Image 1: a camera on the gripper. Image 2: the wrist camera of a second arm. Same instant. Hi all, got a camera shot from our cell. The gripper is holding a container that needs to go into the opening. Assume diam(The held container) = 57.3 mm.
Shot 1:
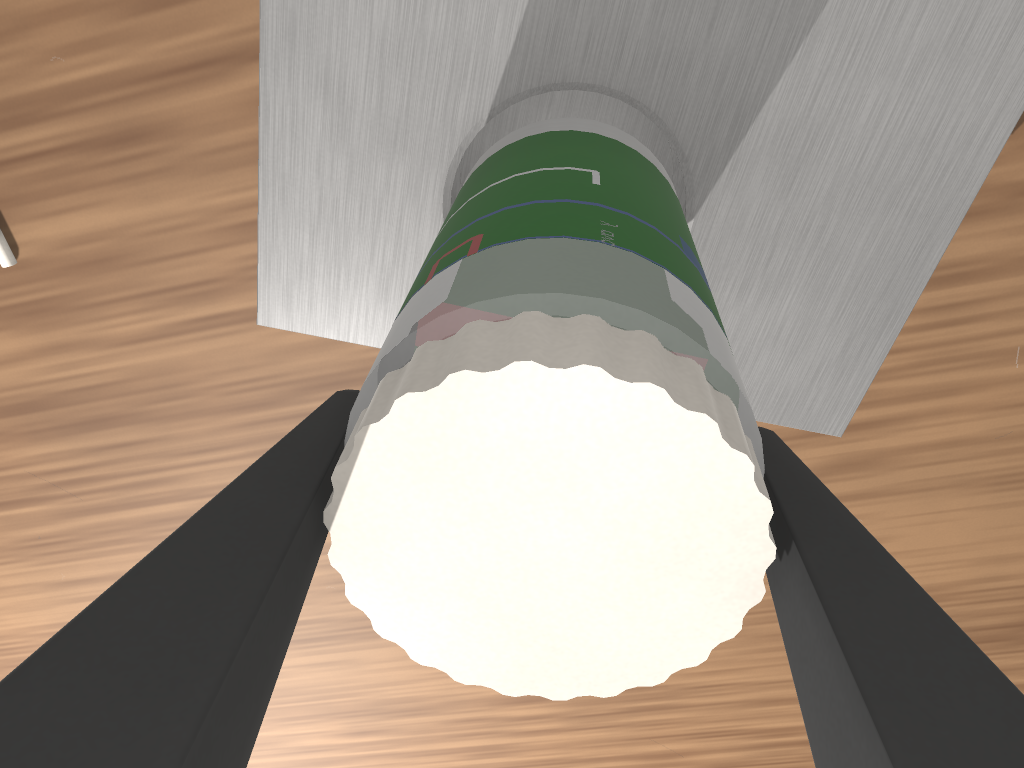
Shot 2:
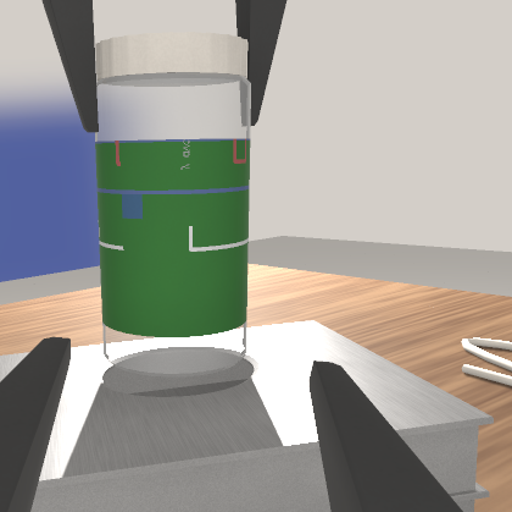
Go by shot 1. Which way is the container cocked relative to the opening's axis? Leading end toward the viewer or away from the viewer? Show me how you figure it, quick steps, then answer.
Leading end at [566, 232]
50 mm back along its center line: [560, 318]
If it were straight, that would be at [570, 327]
The difference has a component of 9.3 px toward the viewer
At about 4.45 px/mm, that's 9.3 / 4.45 = 2.1 mm
Its rear end leans asin(2.1 / 50) = 2° that way, so its leading end points away from the viewer
=> away
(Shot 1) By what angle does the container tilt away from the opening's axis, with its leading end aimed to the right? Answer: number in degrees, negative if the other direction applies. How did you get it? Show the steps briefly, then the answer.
Leading end at [566, 232]
50 mm back along its center line: [560, 318]
If it were straight, that would be at [570, 327]
The difference has a component of 9.2 px to the left
At about 5.06 px/mm, that's 9.2 / 5.06 = 1.8 mm
Its rear end leans asin(1.8 / 50) = 2° that way, so its leading end points to the right
=> 2
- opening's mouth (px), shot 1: [567, 214]
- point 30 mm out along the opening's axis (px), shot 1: [569, 262]
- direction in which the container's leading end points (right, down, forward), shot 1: [0.09, -0.51, 0.85]
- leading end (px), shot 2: [174, 354]
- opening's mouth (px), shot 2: [177, 368]
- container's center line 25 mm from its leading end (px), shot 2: [174, 294]
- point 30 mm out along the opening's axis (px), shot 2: [173, 295]
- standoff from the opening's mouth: 5.0 mm
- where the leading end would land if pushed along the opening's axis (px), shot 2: [175, 366]
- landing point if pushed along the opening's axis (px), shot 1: [566, 225]
